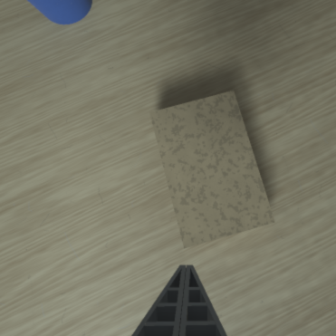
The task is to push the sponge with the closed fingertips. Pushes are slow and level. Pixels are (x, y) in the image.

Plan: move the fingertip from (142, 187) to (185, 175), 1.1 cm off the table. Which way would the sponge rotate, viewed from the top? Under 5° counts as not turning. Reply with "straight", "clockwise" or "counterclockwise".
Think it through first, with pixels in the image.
In the image, it goes mostly right.
The center of mass is at (209, 167).
The push's line passes through the center of mass.
Pushing right, through the center of mass, slides it with almost no turn.
Answer: straight
